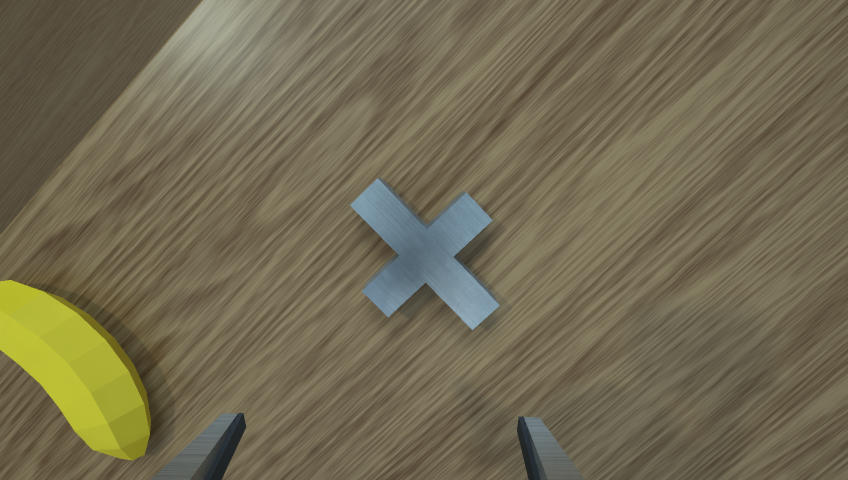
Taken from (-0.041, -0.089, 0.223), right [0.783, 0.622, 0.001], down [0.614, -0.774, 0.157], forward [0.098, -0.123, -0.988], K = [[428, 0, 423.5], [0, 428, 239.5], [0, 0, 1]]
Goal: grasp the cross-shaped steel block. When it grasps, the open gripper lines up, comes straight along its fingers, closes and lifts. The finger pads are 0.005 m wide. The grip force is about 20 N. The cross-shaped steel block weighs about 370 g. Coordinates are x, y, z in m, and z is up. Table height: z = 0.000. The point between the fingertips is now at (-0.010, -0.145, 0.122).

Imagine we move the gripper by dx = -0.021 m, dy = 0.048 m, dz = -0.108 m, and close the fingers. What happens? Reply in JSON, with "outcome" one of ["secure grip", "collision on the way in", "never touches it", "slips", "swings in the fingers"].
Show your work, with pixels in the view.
Open fingertips: (357, 196) and (500, 198)
Their height above the table: 0.014 m
Way in: a finger hits the cross-shaped steel block at (353, 204).
Answer: {"outcome": "collision on the way in"}
